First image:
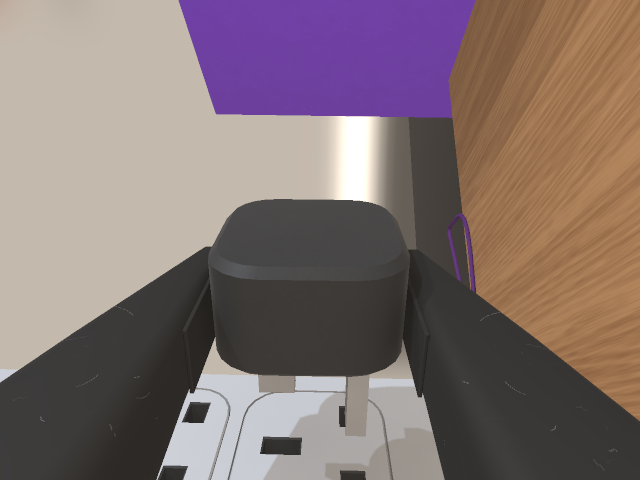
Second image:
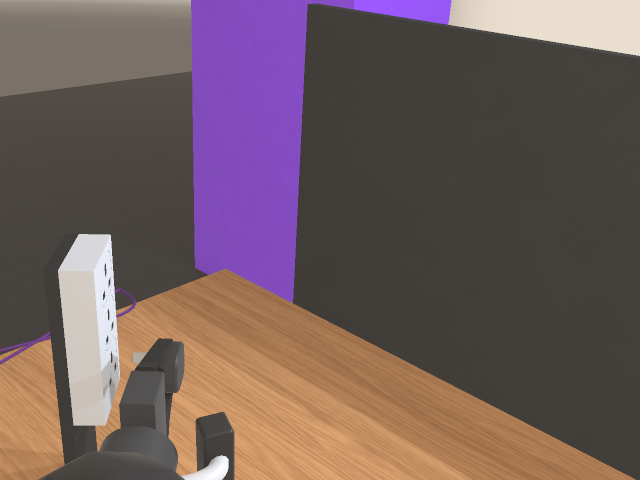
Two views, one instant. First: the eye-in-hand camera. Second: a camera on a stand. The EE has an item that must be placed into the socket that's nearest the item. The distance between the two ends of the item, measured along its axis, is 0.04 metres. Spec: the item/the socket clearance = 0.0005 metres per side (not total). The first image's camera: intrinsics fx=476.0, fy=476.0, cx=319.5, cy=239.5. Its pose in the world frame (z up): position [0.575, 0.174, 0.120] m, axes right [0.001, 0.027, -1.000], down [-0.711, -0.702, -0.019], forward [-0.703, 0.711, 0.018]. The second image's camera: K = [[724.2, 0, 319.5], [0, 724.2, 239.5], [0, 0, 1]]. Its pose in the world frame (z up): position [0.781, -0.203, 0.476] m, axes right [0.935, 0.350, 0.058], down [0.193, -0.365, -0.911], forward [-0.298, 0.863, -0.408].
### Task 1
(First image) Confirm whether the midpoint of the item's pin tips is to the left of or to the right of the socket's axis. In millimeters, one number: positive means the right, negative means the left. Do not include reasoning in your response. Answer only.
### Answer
-0.5

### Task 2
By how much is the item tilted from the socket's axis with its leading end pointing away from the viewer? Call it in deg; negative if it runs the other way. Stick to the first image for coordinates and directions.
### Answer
4

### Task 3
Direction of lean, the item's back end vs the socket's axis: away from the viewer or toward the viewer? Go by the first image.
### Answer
toward

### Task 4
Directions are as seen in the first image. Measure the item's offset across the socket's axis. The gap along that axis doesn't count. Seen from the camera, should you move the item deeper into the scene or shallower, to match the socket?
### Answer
Deeper

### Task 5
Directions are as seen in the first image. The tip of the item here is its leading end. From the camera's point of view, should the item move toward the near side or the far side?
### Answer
Toward the far side.
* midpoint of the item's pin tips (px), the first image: (310, 388)
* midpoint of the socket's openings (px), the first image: (312, 446)
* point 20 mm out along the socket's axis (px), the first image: (312, 377)
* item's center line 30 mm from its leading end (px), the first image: (310, 272)
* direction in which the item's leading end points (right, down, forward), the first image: [-0.01, 0.91, 0.41]
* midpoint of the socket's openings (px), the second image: (112, 364)
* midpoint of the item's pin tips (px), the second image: (133, 365)
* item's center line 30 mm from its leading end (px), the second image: (169, 366)
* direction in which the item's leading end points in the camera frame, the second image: [-1.00, -0.05, -0.03]
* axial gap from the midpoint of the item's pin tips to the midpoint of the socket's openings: 17.5 mm
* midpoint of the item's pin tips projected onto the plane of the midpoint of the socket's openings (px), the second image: (111, 364)
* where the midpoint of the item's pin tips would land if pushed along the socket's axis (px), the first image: (310, 449)
